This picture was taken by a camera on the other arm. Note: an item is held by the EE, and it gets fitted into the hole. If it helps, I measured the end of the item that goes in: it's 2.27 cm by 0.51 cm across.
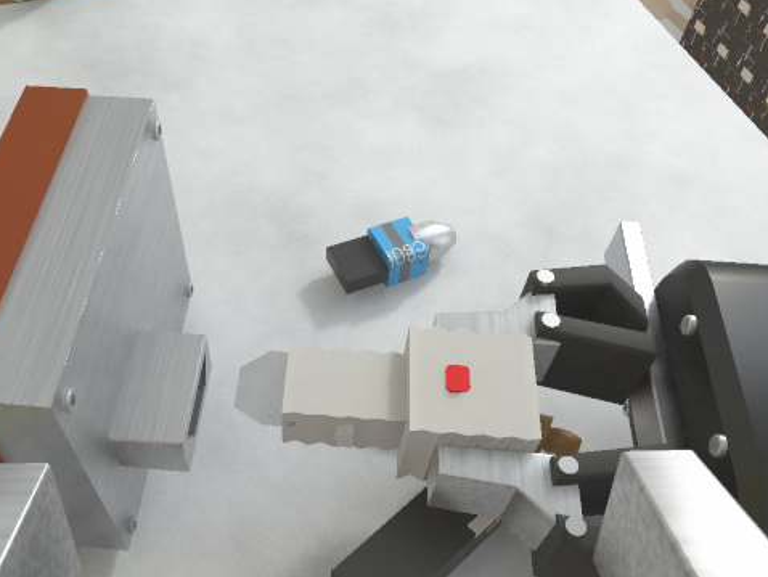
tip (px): (237, 389)
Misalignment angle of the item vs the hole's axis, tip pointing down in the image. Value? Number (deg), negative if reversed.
0
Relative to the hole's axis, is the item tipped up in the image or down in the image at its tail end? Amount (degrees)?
0°
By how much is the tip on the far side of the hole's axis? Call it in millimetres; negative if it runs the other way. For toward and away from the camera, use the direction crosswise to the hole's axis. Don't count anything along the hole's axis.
-4.7
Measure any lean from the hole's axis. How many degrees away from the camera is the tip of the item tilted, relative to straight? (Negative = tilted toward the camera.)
-2°
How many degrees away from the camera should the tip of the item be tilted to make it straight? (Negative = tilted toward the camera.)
2°
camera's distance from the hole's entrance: 19.5 cm
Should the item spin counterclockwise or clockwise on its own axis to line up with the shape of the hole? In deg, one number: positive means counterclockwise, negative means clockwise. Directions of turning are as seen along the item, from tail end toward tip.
-1
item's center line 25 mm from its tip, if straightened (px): (334, 397)
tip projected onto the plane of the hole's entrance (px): (195, 386)
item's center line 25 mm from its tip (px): (334, 397)
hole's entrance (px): (198, 402)
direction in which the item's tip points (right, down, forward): [-1.00, -0.07, 0.03]
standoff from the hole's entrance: 10.9 mm
